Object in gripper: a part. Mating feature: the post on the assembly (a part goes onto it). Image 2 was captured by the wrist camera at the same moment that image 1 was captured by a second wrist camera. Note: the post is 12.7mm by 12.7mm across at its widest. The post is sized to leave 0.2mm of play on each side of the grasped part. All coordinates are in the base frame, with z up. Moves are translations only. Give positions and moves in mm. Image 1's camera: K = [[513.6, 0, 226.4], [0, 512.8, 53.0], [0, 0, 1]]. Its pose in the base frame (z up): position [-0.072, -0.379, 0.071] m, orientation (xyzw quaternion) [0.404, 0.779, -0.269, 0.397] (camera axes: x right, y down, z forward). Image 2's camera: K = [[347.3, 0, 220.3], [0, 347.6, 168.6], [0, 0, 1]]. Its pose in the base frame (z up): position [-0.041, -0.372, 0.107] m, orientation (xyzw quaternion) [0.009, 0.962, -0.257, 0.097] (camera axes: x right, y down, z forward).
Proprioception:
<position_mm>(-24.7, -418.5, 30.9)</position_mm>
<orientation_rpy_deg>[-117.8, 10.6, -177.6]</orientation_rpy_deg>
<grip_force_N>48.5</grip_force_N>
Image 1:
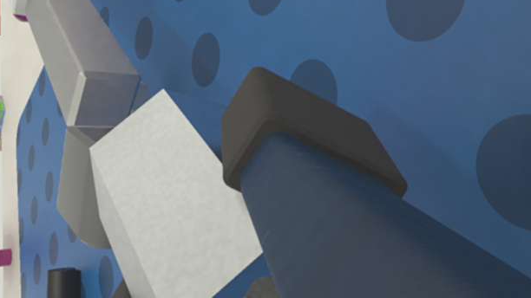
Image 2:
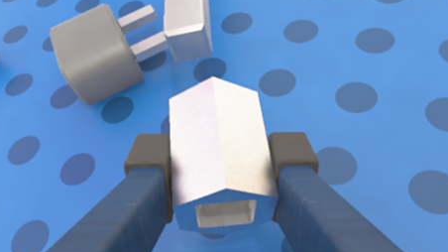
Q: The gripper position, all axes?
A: (-24.7, -418.5, 30.9)

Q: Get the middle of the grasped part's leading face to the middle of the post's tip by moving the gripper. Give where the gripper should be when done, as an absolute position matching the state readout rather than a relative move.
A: (-15.7, -444.9, 31.5)
